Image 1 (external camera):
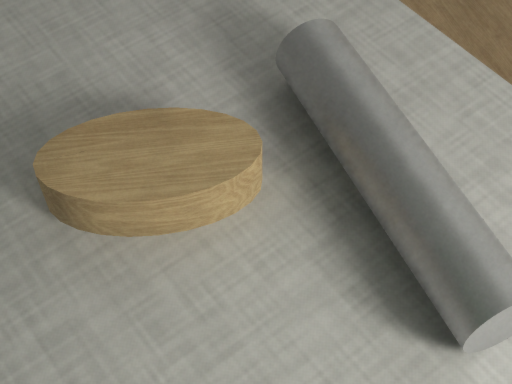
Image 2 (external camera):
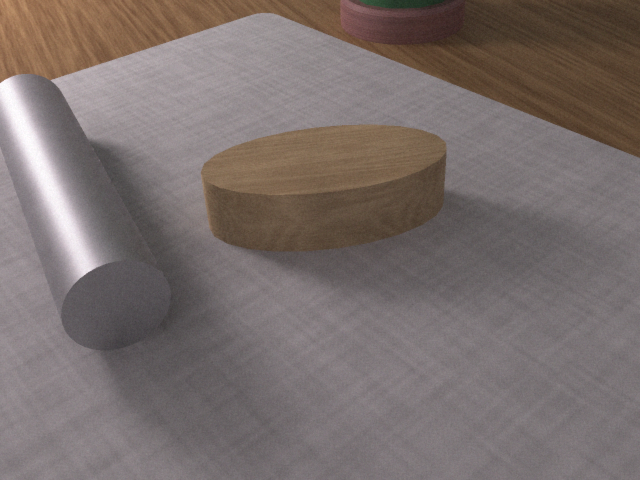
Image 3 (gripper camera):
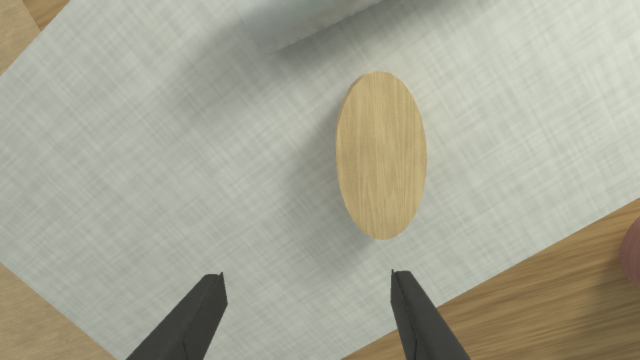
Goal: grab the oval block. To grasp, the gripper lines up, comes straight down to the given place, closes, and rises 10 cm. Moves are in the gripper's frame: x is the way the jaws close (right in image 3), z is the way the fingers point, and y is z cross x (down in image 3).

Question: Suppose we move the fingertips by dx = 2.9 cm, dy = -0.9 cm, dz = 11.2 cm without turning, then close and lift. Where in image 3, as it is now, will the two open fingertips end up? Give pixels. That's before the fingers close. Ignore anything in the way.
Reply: (314, 174) and (401, 171)

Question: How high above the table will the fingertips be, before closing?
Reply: 1.4 cm

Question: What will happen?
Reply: A finger hits the oval block on the way in.

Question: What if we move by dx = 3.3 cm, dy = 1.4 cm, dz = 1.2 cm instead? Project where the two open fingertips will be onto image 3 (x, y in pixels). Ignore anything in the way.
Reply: (316, 295) and (463, 293)

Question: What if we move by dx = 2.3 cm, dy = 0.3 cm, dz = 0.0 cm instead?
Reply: (287, 293) and (453, 291)

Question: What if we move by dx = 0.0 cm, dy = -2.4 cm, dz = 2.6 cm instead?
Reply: (237, 201) and (380, 197)

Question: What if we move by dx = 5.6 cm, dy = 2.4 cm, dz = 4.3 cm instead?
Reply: (363, 272) and (481, 269)

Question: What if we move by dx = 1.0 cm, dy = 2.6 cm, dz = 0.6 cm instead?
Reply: (261, 330) and (409, 329)

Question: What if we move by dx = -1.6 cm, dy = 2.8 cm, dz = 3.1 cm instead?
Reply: (221, 295) and (344, 293)
